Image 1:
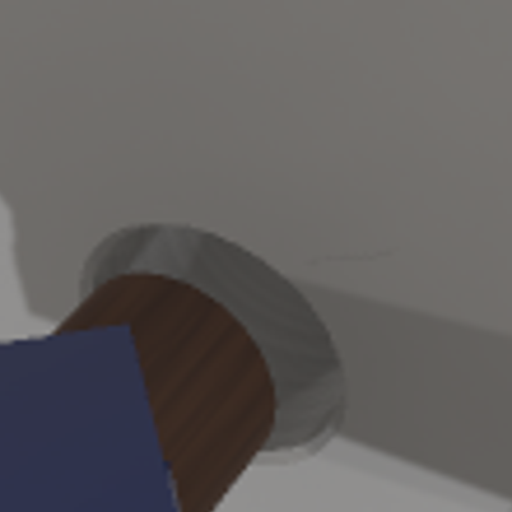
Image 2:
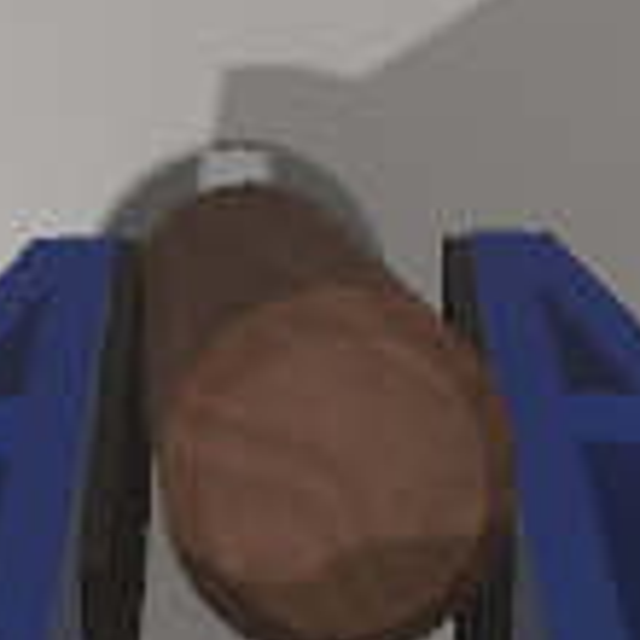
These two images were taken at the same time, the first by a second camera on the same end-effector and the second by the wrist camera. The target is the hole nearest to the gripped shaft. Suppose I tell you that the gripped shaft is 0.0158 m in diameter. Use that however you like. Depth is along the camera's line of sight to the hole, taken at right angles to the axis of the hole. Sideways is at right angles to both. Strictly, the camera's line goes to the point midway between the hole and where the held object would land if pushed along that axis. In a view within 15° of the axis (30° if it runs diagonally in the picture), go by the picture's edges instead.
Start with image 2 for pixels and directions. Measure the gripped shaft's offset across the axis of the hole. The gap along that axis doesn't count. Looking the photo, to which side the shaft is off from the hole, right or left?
Right
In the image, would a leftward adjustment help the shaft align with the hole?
Yes
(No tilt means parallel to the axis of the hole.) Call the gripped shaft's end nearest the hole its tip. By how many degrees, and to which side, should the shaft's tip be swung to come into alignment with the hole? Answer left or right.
6 degrees, right
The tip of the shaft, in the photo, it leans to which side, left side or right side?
left
